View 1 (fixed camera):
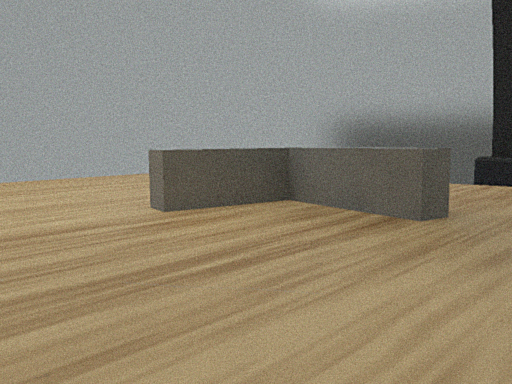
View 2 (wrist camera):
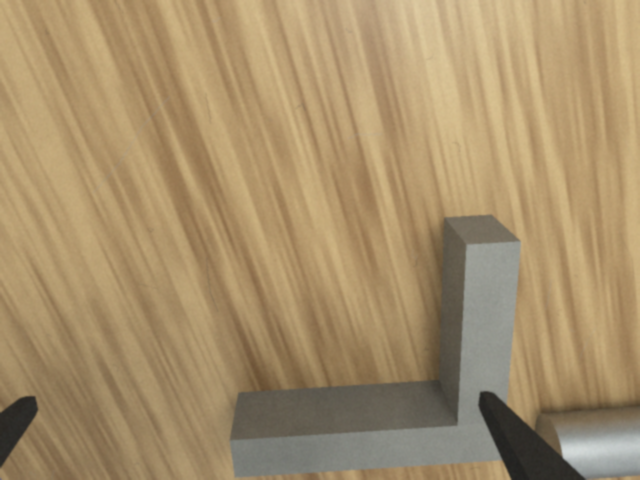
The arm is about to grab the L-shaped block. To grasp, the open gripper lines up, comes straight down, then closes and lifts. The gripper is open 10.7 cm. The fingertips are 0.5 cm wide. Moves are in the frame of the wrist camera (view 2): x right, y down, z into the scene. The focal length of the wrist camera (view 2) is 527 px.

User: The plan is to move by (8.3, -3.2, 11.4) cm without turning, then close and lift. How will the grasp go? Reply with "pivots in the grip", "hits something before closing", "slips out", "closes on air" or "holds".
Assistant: holds
